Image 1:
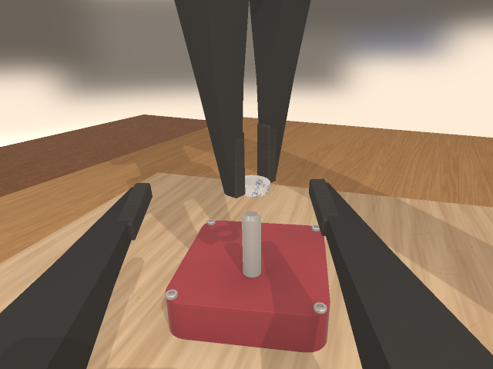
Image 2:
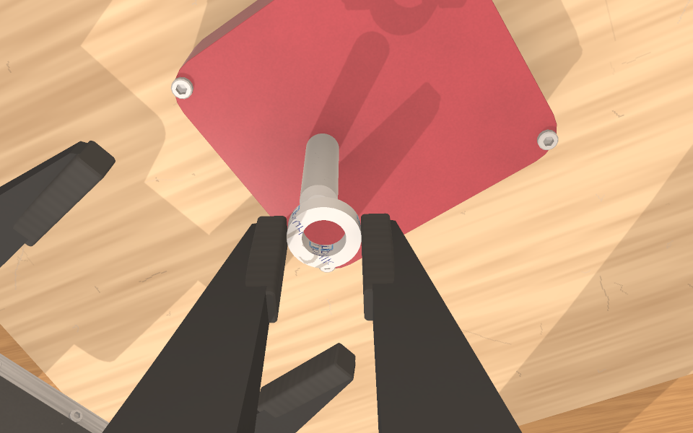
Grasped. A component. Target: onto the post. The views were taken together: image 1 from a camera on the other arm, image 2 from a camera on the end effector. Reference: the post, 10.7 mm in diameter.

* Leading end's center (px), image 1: (252, 190)
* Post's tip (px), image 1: (251, 213)
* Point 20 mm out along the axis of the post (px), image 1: (250, 180)
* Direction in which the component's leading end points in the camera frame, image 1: [-0.02, 0.92, 0.39]
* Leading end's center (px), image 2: (324, 227)
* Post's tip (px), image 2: (318, 205)
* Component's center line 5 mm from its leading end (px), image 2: (324, 238)
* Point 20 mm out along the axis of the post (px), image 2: (315, 243)
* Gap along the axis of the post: 13.4 mm
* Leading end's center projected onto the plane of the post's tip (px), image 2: (325, 202)
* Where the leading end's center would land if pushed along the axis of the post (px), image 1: (252, 212)

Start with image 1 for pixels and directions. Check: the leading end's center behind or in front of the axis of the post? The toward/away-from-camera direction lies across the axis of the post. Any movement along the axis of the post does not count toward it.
Behind

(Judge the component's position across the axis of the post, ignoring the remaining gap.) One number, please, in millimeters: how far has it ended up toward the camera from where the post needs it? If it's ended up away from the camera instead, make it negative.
-2.1 mm

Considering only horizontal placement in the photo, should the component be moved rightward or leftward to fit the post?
It should be moved leftward.

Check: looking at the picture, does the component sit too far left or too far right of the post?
Too far right
